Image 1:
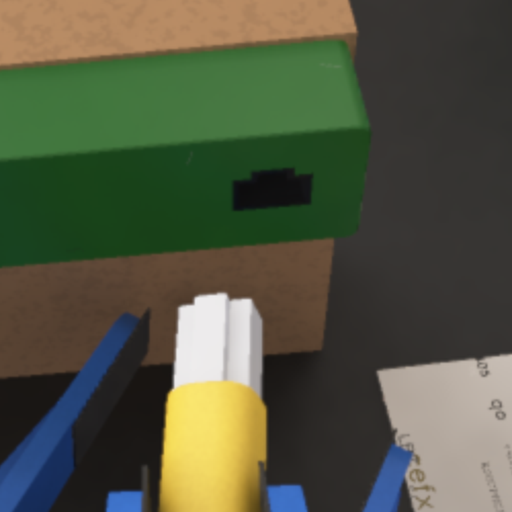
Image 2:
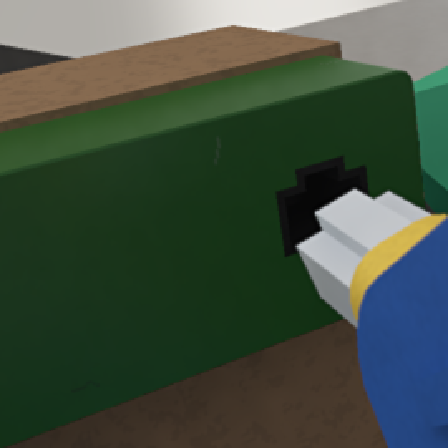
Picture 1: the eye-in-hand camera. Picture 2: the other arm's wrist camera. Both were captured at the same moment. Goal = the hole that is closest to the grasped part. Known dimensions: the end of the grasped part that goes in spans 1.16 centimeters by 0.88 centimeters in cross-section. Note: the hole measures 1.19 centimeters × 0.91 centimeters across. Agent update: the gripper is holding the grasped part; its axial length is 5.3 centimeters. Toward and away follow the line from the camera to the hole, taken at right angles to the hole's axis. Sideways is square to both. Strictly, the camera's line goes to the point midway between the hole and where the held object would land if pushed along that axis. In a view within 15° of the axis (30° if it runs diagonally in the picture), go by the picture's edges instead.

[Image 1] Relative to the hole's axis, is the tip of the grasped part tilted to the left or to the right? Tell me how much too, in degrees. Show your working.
Tip at (221, 312)
30 mm back along its center line: (212, 501)
If it were straight, that would be at (245, 501)
The difference has a component of 32.8 px to the left
At about 7.16 px/mm, that's 32.8 / 7.16 = 4.6 mm
Its back end leans asin(4.6 / 30) = 9° that way, so its tip points to the right
Answer: right, 9°
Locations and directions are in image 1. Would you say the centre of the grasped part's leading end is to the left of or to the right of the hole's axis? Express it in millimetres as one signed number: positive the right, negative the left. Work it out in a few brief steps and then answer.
Tip at (221, 312), hole at (272, 192)
Gap along the axis ≈ 26.5 mm
Pushed straight in, it lands at (203, 178)
Its miss has a component of 65.3 px to the left
Scale that way ≈ 5.69 px/mm
Offset = 65.3 / 5.69 = 11.5 mm
Answer: -11.5
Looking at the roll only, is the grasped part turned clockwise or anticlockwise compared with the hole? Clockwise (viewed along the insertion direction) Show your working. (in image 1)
Across its tip, its midline runs from (186, 316) to (256, 308)
Matched to the hole, that would run from (184, 310) to (258, 314)
So it's rolled about 17° anticlockwise
Answer: anticlockwise
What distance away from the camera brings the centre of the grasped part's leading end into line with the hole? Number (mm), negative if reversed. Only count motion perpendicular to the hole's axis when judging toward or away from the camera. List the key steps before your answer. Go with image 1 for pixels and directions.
Image 1: tip at (221, 312), hole at (272, 192)
Image 2: tip at (353, 243), hole at (325, 210)
Let g be the gap along the axis, d the offset away from image 1's camera, and s the offset to the right in image 1
s ≈ -11.5 mm
In image 1 it looks 17.2 mm out along the axis: 0.81 g + 0.58 d + 0.02 s = 17.2
In image 2 it looks 2.1 mm across the axis (down is positive): 0.76 d - 0.65 s = 2.1
Solving: g = 26.6 mm, d = -7.1 mm
Answer: 7.1
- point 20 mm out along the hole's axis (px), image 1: (289, 290)
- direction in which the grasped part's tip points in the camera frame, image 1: [0.10, -0.73, 0.68]
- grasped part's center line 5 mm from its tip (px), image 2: (373, 257)
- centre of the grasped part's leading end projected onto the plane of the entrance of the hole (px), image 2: (240, 192)
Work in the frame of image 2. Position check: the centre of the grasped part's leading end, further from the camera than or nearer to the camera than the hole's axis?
nearer
